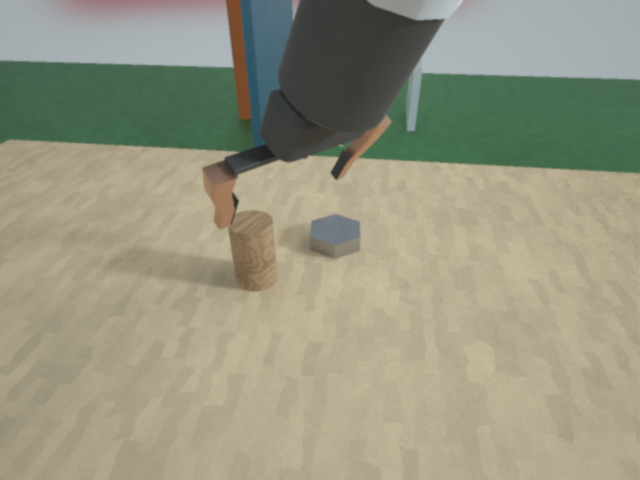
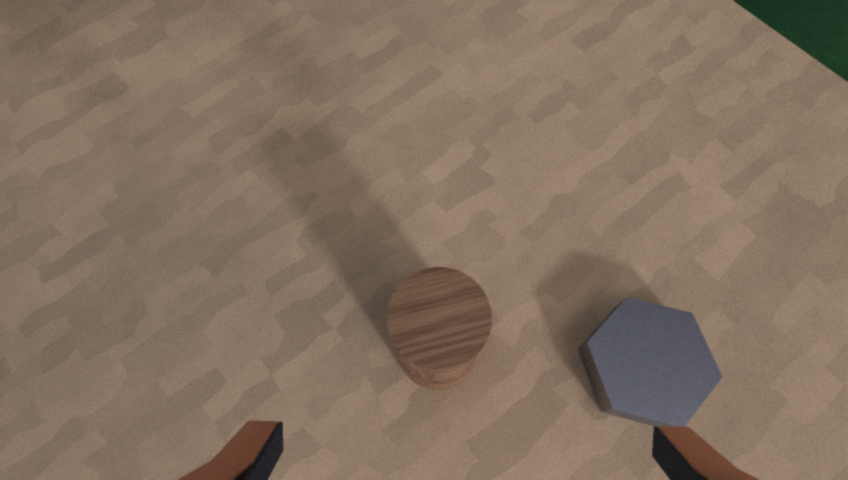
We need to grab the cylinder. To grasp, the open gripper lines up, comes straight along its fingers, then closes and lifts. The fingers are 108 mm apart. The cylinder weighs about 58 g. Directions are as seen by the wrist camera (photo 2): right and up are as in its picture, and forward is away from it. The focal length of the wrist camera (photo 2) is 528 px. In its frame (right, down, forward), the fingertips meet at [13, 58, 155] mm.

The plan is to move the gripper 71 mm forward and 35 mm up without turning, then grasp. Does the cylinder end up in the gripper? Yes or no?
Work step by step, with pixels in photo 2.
Open fingertips: [326, 294] and [579, 296]
Their height above the table: 60 mm
Way in: clear.
The fingers overlap it by 13 mm from their tips.
Width at the pads: 42 mm
Once gripped, the pads press on it about 5° from head-on.
Weight: about 58 g
Center of mass: [438, 334]
The pads can hold that.
Answer: Yes
